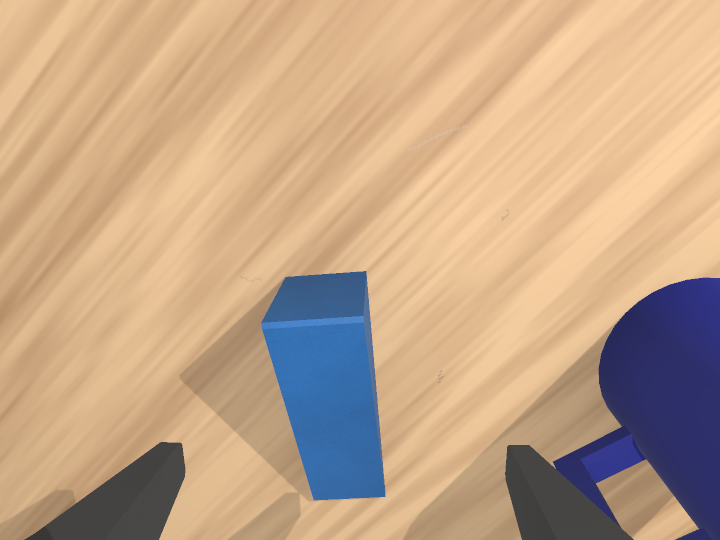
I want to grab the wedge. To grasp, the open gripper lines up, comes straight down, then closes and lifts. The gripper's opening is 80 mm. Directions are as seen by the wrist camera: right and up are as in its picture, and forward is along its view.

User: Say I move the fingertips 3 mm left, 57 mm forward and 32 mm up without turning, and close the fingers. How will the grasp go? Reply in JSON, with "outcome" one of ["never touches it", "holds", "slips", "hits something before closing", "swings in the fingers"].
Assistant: {"outcome": "holds"}

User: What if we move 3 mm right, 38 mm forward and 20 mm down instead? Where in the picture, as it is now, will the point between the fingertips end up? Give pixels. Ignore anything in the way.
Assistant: [357, 478]

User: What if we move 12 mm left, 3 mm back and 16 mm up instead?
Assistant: [295, 398]

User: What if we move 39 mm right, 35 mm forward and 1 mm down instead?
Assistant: [472, 423]
